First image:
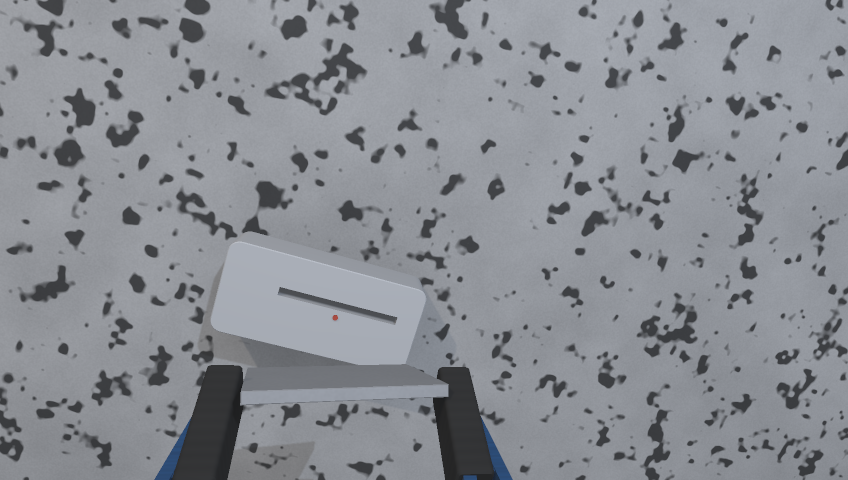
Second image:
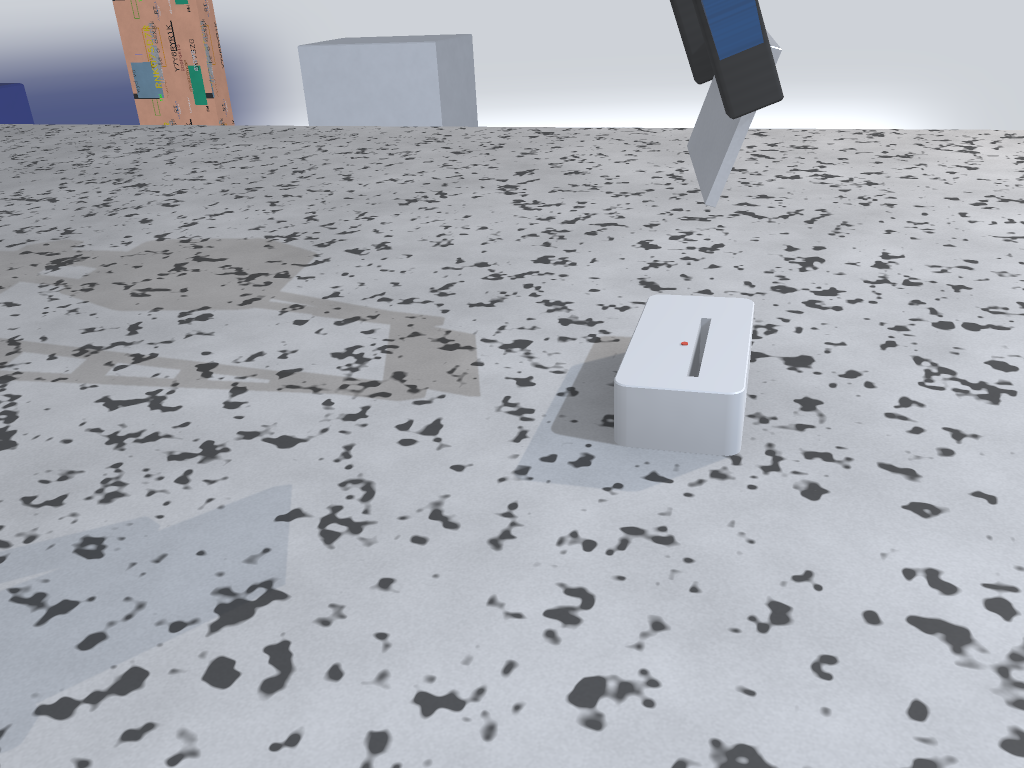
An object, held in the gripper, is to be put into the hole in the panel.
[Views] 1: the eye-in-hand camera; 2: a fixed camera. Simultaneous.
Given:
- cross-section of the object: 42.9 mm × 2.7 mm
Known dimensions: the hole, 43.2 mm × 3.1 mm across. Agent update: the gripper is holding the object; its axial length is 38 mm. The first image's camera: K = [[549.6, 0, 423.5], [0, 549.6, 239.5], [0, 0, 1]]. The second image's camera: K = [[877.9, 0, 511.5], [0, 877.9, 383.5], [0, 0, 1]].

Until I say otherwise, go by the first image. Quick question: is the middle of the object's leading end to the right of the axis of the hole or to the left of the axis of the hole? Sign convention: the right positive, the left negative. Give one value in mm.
-0.2
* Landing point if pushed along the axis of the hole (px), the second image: (692,344)
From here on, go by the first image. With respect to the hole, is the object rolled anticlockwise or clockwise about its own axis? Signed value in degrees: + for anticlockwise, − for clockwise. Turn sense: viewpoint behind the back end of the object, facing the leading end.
13
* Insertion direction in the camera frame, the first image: [-0.11, -0.21, 0.97]
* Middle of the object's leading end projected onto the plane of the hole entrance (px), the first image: (337,311)
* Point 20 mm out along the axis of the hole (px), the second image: (702,278)
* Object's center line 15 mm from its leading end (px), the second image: (721,120)
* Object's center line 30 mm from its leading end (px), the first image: (344,388)
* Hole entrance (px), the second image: (699,345)
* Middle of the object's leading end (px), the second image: (699,174)
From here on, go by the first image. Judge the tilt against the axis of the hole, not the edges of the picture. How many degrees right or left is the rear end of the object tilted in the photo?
7° right.
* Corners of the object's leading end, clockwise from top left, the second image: (686,146), (695,149), (715,208), (704,205)
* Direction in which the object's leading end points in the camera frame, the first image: [-0.27, 0.10, 0.96]
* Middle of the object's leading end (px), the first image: (329,370)
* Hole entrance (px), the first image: (338,306)
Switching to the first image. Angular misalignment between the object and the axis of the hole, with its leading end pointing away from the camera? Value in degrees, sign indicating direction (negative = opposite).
19
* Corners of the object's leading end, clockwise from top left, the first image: (247,367), (406,364), (406,373), (247,378)
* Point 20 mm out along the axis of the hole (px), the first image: (336,326)
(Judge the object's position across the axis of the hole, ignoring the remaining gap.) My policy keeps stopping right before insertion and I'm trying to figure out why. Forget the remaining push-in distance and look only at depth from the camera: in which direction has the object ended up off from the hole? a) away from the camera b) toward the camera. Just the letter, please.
a
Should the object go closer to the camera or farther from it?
Closer
